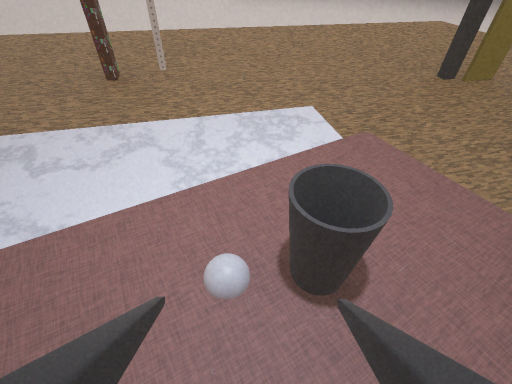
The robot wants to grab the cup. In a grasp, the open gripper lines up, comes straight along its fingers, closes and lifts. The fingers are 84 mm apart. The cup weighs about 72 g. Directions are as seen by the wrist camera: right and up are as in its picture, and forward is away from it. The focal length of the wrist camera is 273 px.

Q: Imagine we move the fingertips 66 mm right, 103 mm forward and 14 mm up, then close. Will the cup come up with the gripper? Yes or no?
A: Yes

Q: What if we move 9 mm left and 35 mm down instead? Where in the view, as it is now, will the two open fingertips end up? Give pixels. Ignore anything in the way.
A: (147, 371) and (319, 373)

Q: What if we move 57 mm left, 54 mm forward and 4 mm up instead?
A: (108, 262) and (231, 264)
